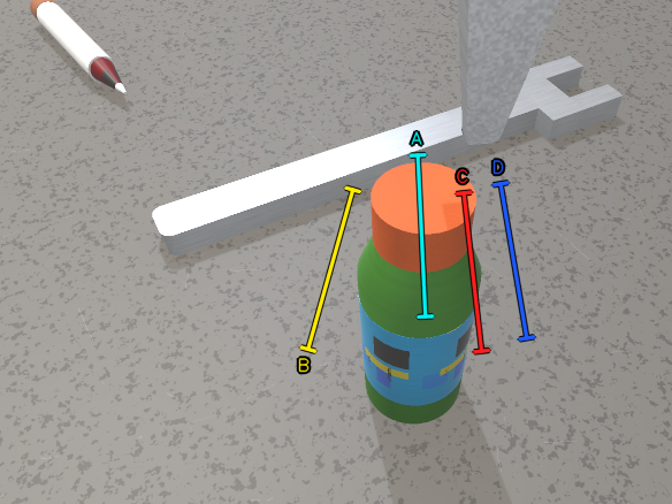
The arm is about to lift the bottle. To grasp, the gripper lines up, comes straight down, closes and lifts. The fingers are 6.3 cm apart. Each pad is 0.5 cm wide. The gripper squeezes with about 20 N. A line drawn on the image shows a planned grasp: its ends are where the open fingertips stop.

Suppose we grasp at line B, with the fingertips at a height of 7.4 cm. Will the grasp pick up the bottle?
No.
